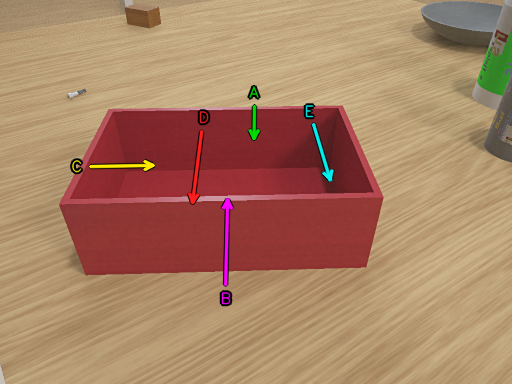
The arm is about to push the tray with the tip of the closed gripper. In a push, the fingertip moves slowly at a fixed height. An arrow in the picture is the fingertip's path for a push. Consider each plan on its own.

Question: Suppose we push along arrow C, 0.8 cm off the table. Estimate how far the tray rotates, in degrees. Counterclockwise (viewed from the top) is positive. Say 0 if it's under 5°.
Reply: -14

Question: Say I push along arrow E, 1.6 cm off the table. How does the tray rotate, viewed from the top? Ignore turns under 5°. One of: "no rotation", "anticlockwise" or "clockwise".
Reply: clockwise

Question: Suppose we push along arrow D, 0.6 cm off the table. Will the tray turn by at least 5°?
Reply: Yes.
